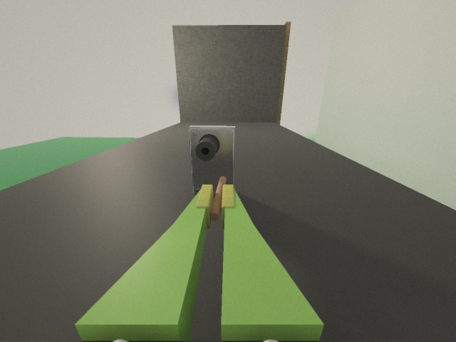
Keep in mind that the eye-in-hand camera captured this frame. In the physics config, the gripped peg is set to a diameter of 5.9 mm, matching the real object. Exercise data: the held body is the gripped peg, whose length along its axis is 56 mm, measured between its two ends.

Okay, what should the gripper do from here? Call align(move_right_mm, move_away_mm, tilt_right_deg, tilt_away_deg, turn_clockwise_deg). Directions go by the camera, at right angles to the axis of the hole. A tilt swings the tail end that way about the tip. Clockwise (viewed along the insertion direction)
align(-22.8, -14.4, 2, -1, 0)
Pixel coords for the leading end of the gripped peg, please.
[223, 179]
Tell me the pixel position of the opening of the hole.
[205, 151]
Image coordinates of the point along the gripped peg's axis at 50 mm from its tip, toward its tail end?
[215, 211]
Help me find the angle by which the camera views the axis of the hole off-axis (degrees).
17 degrees
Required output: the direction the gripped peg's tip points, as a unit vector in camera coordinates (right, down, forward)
[0.07, -0.36, 0.93]
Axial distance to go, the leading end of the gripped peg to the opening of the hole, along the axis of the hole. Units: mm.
Can't tell exactly from this far: roughly 1 to 19 mm. A closer look would help.
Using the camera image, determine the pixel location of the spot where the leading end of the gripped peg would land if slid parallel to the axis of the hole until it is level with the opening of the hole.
[223, 172]
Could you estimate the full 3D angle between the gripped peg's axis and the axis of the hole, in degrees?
2 degrees
